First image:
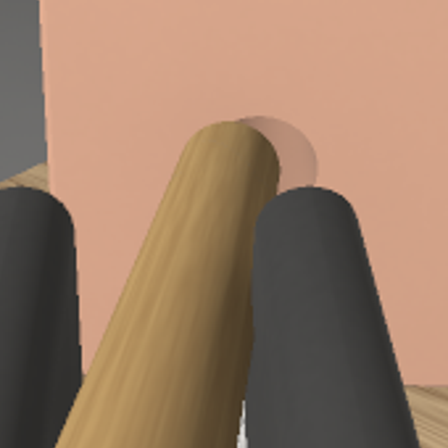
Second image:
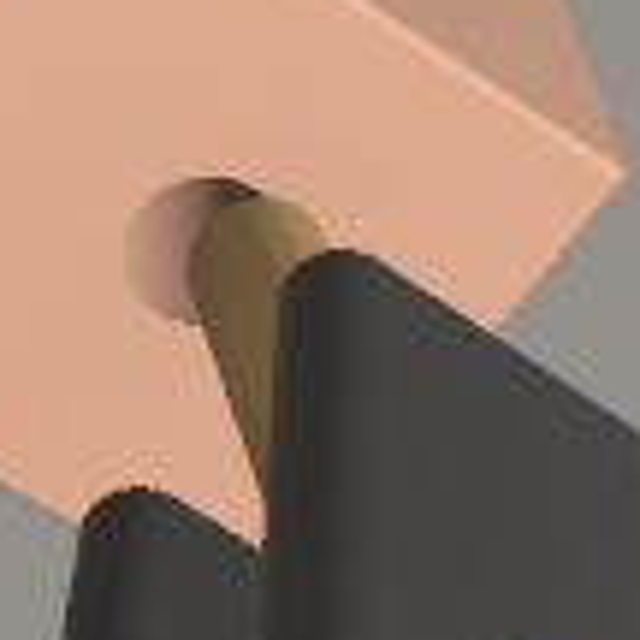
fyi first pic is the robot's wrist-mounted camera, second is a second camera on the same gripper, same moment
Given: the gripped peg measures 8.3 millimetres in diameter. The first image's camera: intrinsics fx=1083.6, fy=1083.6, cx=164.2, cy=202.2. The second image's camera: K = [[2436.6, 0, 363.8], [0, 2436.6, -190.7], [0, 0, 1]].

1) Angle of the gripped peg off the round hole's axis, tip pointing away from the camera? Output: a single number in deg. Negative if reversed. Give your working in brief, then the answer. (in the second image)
Tip at (256, 261)
10 mm back along its center line: (293, 353)
If it were straight, that would be at (263, 357)
The difference has a component of 0.0 px away from the camera
At about 15.95 px/mm, that's 0.0 / 15.95 = 0.0 mm
Its rear end leans asin(0.0 / 10) = 0° that way
=> 0
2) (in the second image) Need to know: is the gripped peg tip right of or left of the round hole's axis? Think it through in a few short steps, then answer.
Tip at (256, 261), round hole at (208, 252)
Gap along the axis ≈ 3.1 mm
Pushed straight in, it lands at (254, 234)
Its miss has a component of 47.3 px right
Scale that way ≈ 16.96 px/mm
Offset = 47.3 / 16.96 = 2.8 mm
=> right
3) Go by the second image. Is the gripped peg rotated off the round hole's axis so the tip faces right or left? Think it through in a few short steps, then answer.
Tip at (256, 261)
10 mm back along its center line: (293, 353)
If it were straight, that would be at (263, 357)
The difference has a component of 30.2 px right
At about 18.52 px/mm, that's 30.2 / 18.52 = 1.6 mm
Its rear end leans asin(1.6 / 10) = 9° that way, so its tip points left
=> left
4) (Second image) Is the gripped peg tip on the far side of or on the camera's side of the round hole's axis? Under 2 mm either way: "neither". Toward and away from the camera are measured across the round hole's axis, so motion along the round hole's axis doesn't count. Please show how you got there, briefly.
The second image: tip at (256, 261), round hole at (208, 252)
The first image: tip at (229, 169), round hole at (258, 170)
Let g be the gap along the axis, d the offset away from the second image's camera, and s the offset to the right in the second image
s ≈ 2.8 mm
In the second image it looks 0.7 mm out along the axis: 0.5 g + 0.86 d - 0.02 s = 0.7
In the first image it looks -0.2 mm out along the axis: 0.45 g - 0.49 d - 0.74 s = -0.2
Solving: g = 3.1 mm, d = -0.9 mm
=> neither
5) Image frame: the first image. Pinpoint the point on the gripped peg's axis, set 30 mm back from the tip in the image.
(179, 344)
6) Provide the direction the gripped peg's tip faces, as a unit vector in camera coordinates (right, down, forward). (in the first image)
[0.15, -0.36, 0.92]
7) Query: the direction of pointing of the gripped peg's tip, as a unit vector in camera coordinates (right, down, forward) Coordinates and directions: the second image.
[-0.24, -0.33, 0.91]
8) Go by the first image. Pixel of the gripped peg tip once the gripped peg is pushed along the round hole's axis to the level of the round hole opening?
(229, 153)
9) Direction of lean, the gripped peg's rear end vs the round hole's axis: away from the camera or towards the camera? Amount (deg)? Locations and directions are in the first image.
towards, 8°
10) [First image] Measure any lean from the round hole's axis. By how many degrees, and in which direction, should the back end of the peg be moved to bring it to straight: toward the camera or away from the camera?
8°, away from the camera
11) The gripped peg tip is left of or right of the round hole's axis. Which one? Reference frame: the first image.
left
